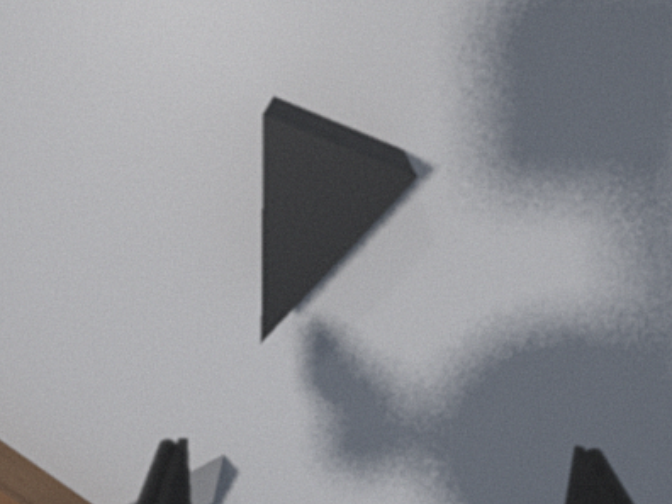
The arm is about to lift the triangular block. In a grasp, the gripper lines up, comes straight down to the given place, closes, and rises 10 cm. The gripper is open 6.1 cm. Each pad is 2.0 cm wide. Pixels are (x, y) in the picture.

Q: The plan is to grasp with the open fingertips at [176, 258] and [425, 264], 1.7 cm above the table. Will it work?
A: Yes.
